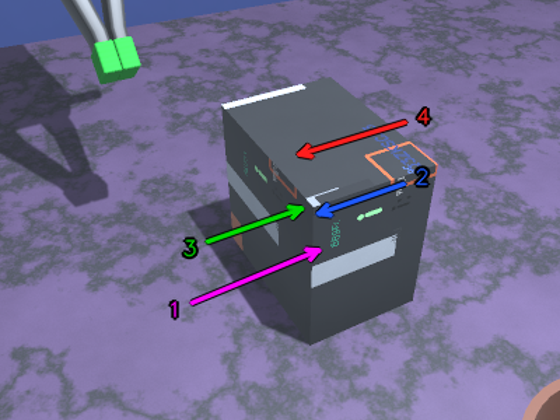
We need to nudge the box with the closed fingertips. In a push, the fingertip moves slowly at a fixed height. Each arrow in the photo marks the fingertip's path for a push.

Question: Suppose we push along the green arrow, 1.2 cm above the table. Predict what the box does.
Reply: It slides, and turns clockwise by about 40° (seen from above).
